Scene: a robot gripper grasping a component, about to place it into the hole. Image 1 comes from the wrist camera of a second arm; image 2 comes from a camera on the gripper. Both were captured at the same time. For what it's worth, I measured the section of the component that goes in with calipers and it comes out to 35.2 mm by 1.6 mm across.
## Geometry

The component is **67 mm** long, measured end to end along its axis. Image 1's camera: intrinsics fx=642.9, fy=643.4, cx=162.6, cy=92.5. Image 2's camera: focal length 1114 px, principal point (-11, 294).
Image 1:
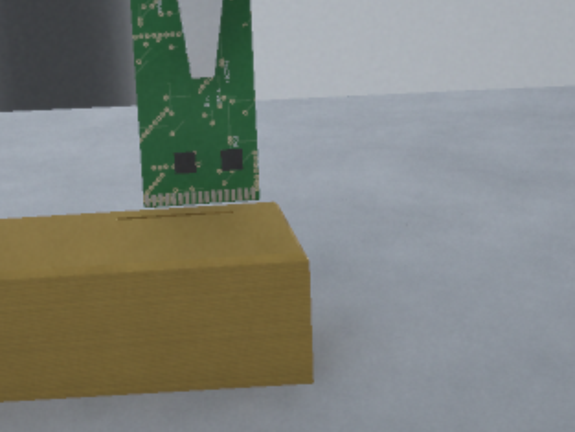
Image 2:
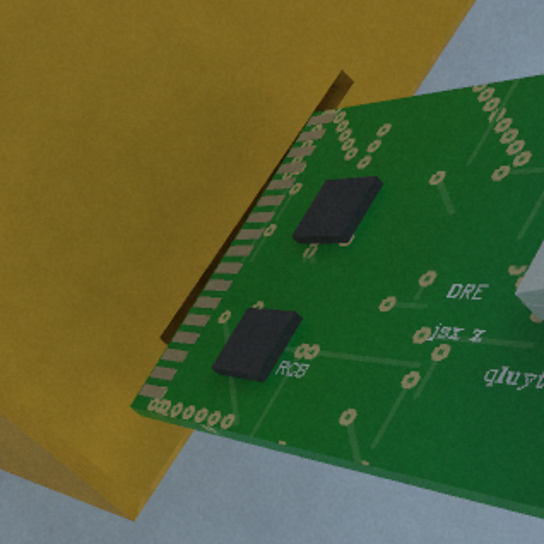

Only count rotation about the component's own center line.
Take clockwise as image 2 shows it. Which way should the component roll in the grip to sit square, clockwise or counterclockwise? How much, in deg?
0 degrees
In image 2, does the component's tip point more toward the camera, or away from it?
Away
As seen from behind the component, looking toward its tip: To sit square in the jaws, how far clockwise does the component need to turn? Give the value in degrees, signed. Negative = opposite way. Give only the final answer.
0
